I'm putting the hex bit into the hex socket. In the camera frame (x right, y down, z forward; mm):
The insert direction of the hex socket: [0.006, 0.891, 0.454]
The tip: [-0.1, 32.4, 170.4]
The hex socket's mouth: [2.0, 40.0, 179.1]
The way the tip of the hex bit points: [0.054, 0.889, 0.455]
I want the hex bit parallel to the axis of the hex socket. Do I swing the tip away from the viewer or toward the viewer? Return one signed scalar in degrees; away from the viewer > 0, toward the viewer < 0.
0
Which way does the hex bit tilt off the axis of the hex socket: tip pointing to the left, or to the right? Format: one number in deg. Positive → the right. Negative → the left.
3
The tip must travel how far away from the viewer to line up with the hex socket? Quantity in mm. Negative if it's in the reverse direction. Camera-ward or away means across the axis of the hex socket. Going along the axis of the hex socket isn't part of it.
4.3
